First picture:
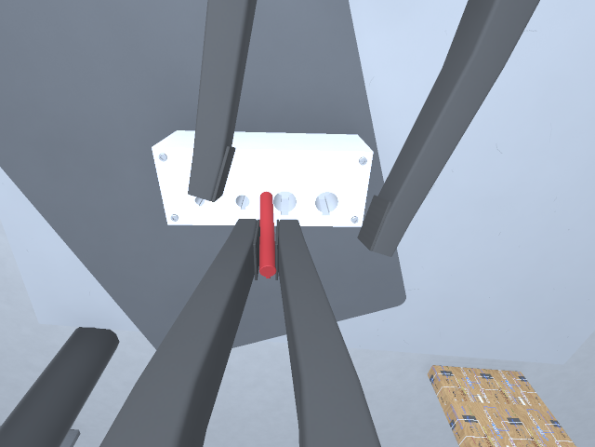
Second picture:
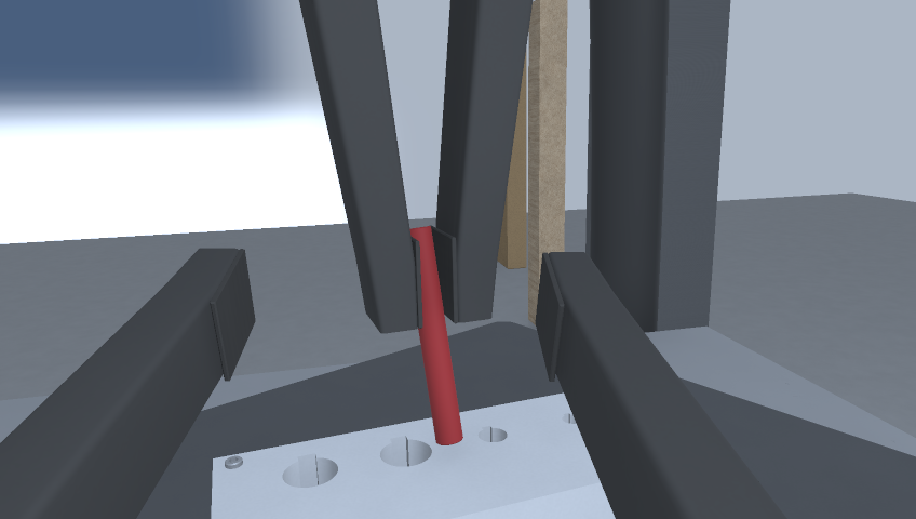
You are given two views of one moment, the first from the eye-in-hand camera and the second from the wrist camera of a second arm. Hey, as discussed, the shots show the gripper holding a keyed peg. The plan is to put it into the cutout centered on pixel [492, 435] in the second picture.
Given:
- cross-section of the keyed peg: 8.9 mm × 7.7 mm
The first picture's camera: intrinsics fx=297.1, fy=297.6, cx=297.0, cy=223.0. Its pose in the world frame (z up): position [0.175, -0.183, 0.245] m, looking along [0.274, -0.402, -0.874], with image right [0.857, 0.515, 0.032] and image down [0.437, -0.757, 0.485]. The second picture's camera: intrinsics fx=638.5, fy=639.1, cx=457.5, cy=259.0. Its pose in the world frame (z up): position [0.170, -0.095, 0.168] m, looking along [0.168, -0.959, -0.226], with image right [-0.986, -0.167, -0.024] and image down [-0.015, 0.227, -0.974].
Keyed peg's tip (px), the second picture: (449, 440)
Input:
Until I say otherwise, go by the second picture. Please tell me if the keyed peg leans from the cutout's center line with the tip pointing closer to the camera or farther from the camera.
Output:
Closer
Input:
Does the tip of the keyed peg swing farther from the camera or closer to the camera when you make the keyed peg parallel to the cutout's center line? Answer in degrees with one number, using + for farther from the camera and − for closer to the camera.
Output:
9
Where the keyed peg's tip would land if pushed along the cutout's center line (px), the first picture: (266, 193)
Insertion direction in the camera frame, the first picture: [-0.03, -0.49, 0.87]
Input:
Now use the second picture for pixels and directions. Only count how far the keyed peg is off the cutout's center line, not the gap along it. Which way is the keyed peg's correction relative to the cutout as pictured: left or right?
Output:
Right
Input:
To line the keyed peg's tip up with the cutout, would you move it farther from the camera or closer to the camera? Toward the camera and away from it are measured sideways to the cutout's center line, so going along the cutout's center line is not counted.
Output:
Farther
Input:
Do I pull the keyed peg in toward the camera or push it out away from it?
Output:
Push it out away from the camera, 10.2 mm.
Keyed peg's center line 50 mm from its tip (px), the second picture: (422, 262)
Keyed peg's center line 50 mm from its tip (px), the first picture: (267, 256)
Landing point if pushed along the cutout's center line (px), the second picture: (450, 454)
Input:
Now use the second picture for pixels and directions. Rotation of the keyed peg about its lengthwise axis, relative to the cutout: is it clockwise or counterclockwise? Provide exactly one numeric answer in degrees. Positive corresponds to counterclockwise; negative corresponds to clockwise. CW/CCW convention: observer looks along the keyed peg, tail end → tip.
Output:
0
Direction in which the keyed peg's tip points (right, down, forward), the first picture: [-0.09, -0.64, 0.76]
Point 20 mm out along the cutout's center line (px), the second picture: (491, 371)
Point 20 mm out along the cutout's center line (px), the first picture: (238, 216)
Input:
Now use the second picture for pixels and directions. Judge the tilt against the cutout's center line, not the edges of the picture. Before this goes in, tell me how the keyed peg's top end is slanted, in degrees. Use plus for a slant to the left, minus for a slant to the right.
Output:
+7°
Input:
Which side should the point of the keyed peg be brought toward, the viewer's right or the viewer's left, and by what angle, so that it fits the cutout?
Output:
The viewer's left, 7°
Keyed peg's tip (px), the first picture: (266, 196)
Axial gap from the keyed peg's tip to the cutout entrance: 4.1 mm
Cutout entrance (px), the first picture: (242, 201)
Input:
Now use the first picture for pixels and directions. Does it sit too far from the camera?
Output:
No.
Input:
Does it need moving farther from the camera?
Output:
Yes.
